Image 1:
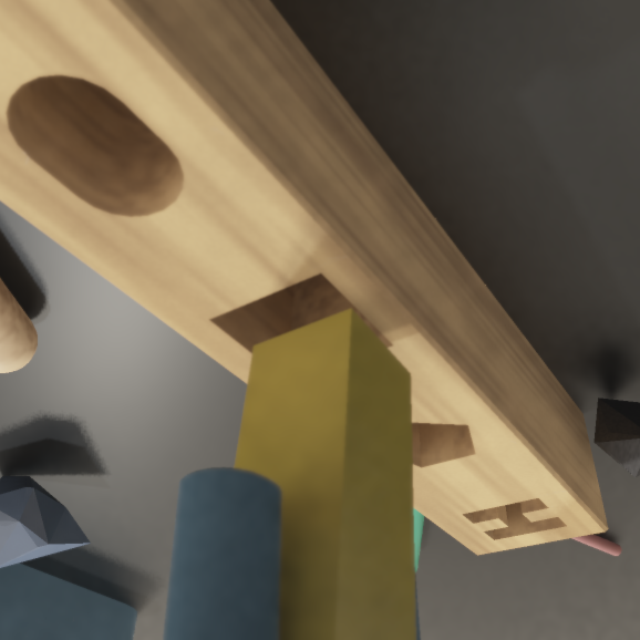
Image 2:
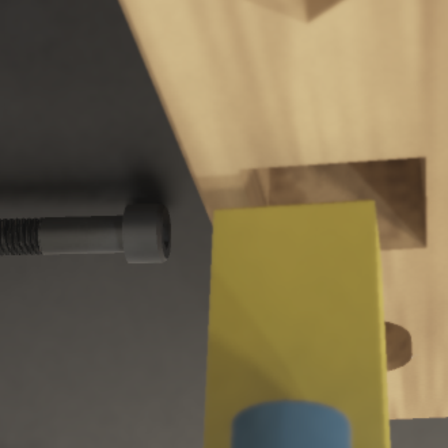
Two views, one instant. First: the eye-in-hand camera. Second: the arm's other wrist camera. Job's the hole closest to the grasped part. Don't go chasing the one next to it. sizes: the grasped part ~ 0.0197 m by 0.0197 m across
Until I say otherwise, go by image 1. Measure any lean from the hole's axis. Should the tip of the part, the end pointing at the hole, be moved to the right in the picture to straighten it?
No
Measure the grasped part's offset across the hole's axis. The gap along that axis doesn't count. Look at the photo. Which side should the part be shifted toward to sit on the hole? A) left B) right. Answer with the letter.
A
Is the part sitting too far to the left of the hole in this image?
No
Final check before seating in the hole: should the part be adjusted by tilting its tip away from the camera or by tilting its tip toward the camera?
It should be adjusted by tilting its tip 4° toward the camera.
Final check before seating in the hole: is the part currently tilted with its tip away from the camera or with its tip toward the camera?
It is tilted with its tip 4° away from the camera.
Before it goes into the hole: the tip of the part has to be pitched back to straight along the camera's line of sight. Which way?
Toward the lens
